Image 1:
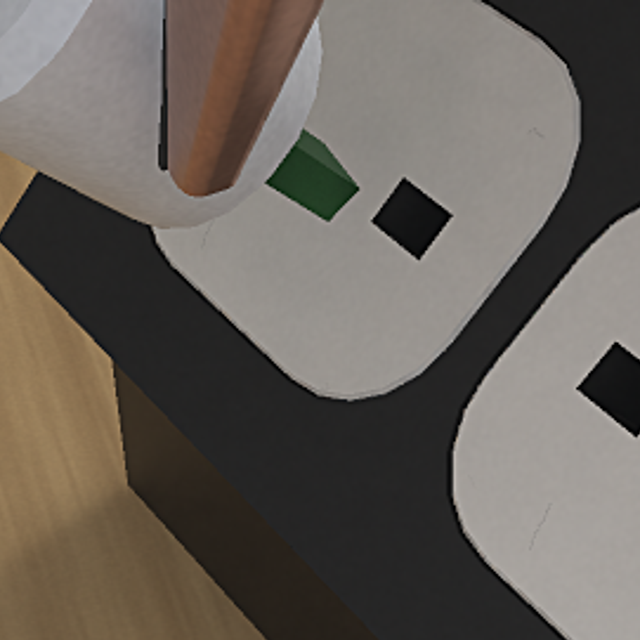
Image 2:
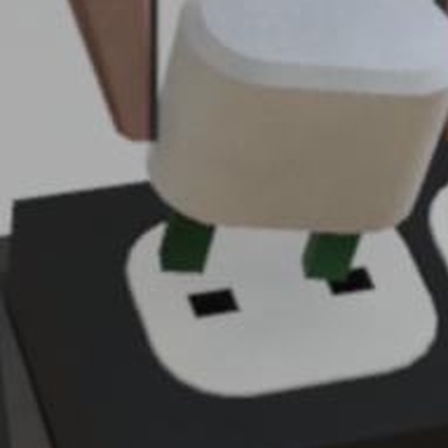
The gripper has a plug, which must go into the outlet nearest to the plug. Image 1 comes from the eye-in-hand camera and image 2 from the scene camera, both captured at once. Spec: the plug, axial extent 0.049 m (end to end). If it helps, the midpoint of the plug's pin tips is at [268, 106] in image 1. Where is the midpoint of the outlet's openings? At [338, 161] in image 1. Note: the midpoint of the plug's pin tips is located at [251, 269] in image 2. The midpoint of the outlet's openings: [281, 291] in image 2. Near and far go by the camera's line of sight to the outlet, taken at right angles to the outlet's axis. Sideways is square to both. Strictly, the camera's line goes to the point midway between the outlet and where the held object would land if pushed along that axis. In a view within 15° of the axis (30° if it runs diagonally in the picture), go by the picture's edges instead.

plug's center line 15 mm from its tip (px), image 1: [180, 45]
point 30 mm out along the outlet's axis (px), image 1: [141, 26]
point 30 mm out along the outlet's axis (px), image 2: [311, 153]
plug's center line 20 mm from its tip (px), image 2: [281, 174]
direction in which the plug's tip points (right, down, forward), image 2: [-0.20, 0.67, 0.71]
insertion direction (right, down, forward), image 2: [-0.12, 0.66, 0.74]
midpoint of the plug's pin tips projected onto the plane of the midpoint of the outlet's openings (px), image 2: [246, 296]
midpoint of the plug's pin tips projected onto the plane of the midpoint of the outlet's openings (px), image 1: [304, 131]
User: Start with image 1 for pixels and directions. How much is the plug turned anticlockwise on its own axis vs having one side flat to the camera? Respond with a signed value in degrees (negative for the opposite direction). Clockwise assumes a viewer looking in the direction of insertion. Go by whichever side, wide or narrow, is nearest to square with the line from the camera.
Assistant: -13
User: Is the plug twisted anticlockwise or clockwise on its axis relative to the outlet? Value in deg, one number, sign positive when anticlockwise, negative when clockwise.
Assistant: -11
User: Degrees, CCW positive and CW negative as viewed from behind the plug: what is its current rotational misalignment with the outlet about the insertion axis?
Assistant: -11°
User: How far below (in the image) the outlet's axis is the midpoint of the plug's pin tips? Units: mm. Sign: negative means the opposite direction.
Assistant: -0.5
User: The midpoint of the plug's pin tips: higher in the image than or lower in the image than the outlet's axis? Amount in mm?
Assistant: 0.5 mm higher
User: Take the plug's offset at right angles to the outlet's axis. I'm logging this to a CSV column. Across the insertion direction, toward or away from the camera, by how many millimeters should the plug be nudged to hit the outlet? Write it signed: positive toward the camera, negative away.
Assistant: 5.6
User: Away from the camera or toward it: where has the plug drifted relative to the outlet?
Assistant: Away from it
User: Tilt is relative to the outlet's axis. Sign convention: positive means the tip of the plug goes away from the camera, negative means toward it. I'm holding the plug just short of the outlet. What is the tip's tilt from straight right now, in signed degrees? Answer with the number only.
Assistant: 5
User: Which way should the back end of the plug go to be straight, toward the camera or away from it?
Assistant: Away from the camera, by 5°.
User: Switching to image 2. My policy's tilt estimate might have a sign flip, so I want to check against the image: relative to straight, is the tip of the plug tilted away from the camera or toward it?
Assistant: The tip is tilted toward the camera.
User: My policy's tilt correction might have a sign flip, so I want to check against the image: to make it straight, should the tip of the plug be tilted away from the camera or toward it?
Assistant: The tip should be tilted away from the camera.
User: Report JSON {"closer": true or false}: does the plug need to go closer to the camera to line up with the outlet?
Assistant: {"closer": false}
